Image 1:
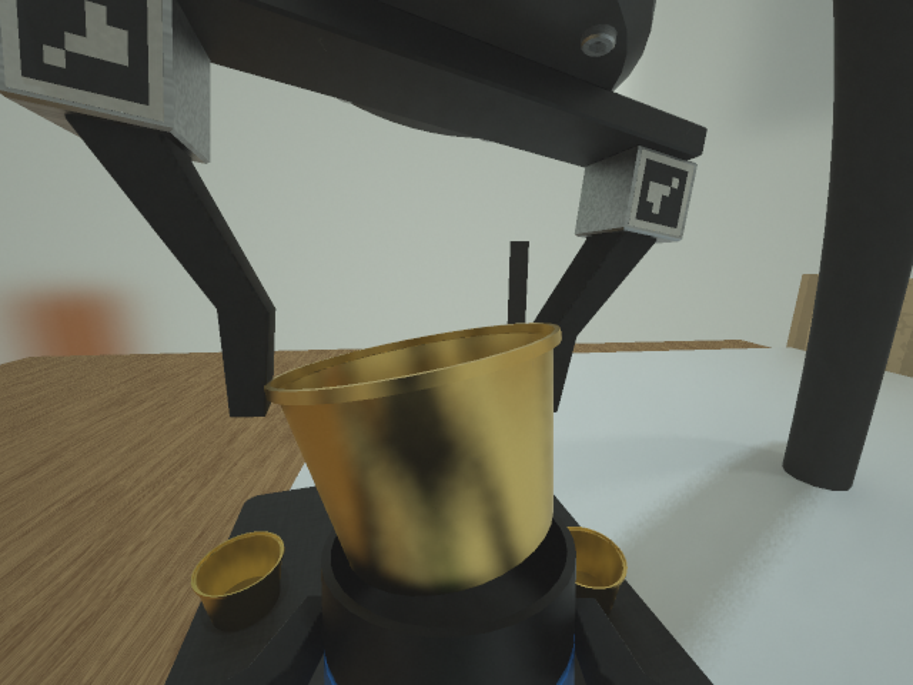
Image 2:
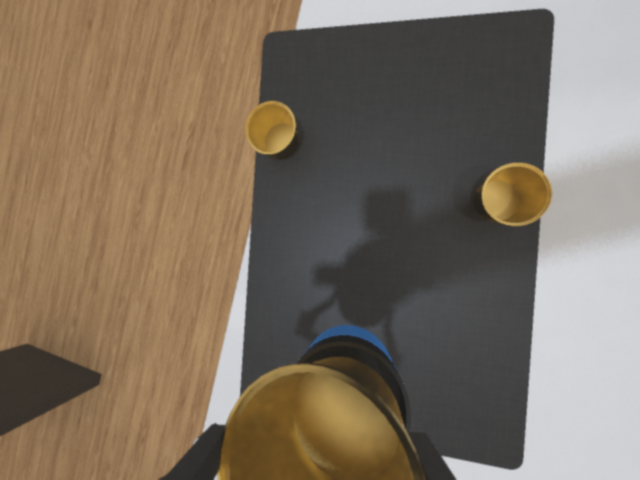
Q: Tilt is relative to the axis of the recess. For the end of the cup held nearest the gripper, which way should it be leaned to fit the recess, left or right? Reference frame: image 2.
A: right

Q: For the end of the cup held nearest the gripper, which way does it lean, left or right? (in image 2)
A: left
